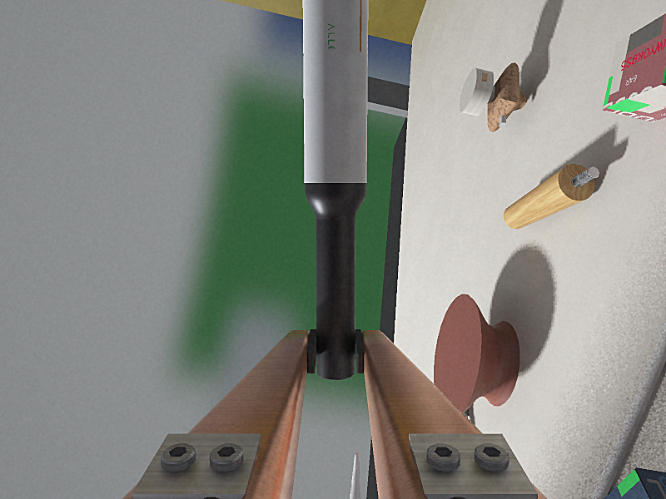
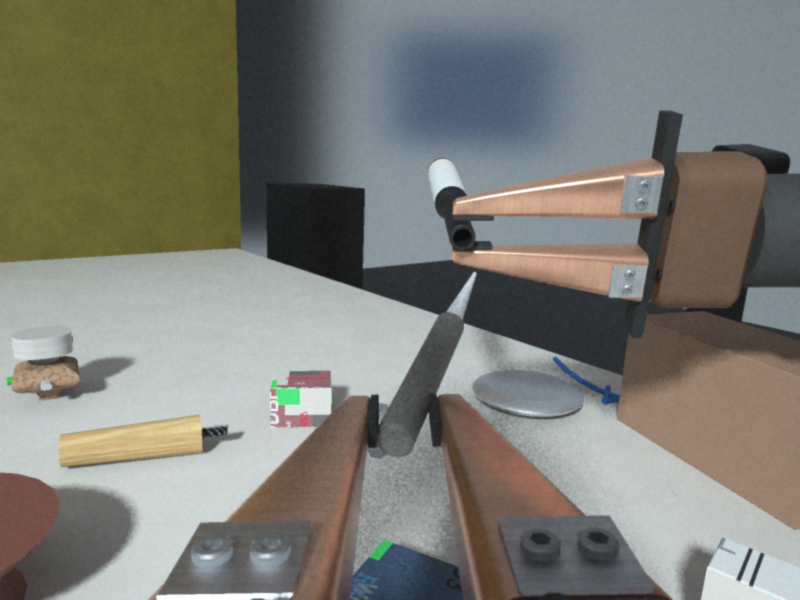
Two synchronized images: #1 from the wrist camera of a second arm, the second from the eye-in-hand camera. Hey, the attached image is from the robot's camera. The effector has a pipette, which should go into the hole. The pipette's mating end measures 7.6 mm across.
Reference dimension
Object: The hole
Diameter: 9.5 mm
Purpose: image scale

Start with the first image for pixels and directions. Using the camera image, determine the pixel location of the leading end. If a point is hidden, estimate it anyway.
[357, 453]
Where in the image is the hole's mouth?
[335, 372]
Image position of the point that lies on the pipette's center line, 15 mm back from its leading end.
[355, 484]
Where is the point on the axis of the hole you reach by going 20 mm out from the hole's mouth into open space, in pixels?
[335, 427]
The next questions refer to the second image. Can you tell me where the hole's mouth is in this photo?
[462, 237]
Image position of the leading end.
[474, 273]
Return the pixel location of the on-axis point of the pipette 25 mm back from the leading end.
[464, 295]
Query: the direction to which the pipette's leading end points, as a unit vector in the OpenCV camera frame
[0.28, -0.40, 0.87]
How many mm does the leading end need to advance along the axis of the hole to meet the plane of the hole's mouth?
28.2 mm
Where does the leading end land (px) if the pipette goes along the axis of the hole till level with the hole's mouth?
[468, 252]
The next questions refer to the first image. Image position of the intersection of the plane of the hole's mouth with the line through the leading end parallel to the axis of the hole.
[357, 376]
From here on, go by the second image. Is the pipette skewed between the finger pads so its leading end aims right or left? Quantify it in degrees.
16.9° right
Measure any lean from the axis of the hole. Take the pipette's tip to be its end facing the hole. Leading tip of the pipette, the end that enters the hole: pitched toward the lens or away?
Away
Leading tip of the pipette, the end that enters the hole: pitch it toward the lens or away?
Toward the lens
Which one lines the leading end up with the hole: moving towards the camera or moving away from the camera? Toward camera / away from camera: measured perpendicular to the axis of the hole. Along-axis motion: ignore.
towards
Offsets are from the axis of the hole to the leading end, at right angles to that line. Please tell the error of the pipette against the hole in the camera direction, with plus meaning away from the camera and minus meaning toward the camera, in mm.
+8.0 mm
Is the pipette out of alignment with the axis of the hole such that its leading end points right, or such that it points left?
right
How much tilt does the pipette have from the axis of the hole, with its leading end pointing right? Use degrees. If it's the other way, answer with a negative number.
15.9
